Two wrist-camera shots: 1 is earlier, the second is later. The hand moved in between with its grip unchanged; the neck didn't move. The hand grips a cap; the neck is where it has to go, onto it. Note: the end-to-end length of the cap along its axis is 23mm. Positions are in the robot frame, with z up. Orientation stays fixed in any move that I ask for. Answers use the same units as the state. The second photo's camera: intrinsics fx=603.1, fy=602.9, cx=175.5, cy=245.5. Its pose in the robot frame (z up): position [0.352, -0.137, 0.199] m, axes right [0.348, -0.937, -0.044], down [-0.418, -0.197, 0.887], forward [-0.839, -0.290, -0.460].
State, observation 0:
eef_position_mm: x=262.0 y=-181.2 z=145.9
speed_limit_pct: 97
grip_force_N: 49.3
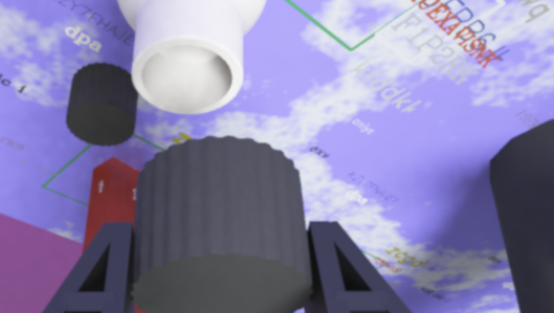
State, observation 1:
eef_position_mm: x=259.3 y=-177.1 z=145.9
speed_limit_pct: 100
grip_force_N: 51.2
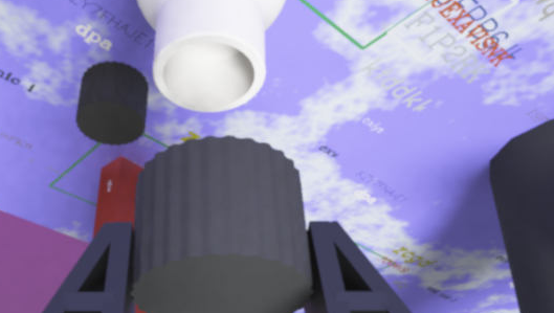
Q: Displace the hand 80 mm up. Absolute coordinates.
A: x=259.3 y=-177.1 z=225.9
